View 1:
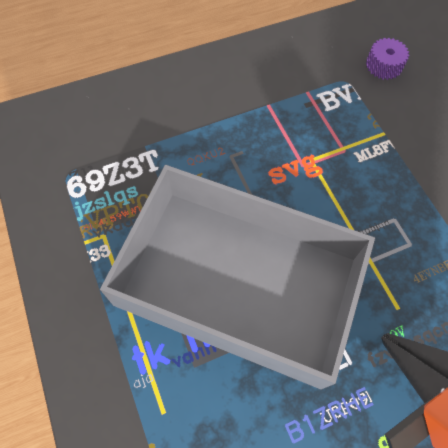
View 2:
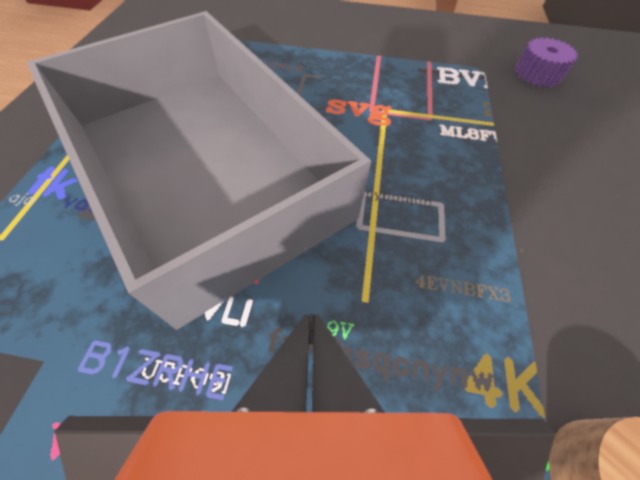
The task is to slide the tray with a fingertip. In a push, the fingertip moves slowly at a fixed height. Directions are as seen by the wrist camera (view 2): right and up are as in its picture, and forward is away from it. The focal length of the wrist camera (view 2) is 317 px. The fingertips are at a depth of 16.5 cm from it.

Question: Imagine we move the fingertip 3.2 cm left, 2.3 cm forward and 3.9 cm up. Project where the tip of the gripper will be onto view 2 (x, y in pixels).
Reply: (258, 244)

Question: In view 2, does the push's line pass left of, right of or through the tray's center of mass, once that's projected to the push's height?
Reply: Through it

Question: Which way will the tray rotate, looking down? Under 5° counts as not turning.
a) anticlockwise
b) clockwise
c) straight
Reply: c
